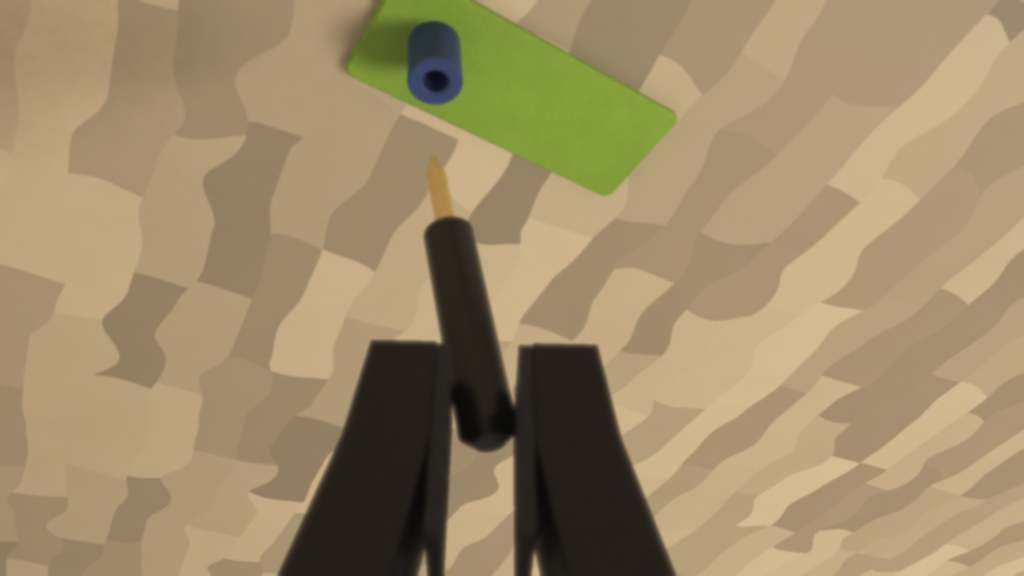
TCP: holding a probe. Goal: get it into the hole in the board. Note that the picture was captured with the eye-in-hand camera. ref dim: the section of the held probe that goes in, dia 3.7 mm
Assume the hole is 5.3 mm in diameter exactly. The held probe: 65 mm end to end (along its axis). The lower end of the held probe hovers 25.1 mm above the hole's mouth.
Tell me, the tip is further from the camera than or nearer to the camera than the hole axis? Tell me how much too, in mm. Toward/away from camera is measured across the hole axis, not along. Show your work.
Tip at (432, 154), hole at (435, 82)
Gap along the axis ≈ 25.1 mm
Pushed straight in, it lands at (430, 81)
Its miss has a component of 1.2 px nearer to the camera
Scale that way ≈ 4.04 px/mm
Offset = 1.2 / 4.04 = 0.3 mm
Answer: Nearer, 0.3 mm

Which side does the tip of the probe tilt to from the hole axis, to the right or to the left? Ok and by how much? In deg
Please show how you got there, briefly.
Tip at (432, 154)
50 mm back along its center line: (473, 360)
If it were straight, that would be at (436, 357)
The difference has a component of 37.2 px to the right
At about 6.48 px/mm, that's 37.2 / 6.48 = 5.7 mm
Its rear end leans asin(5.7 / 50) = 7° that way, so its tip points to the left
Answer: Left, 7°

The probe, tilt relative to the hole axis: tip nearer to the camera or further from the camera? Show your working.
If it were straight, the probe would be seen about 38° from end-on
It's seen about 40° from end-on
Its rear end leans 40 - 38 = 2° further from the camera, so its tip points nearer to the camera
Answer: Nearer

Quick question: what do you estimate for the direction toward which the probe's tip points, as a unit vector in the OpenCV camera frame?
[-0.19, -0.74, 0.65]
